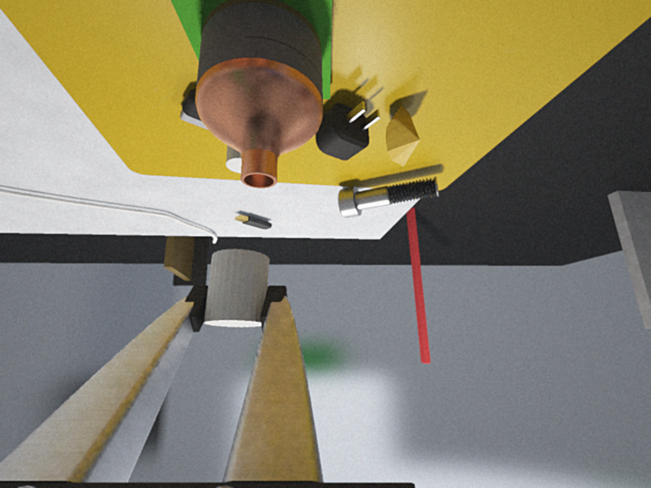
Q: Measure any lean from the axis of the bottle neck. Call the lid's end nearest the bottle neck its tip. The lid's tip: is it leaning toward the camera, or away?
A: away
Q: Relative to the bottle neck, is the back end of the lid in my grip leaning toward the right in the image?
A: No
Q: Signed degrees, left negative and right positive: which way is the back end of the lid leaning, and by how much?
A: -2°
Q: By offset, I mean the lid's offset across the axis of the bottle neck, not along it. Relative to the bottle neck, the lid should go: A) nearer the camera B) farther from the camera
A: B
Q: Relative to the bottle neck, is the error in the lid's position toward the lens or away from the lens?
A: Toward the lens
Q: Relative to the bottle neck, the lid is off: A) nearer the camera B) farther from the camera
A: A
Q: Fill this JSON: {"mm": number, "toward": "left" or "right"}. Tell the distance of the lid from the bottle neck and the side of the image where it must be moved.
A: {"mm": 6.1, "toward": "right"}
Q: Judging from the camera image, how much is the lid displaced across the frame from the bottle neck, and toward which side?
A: 6.1 mm toward the left
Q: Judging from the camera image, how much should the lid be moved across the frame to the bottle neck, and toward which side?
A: 6.1 mm toward the right
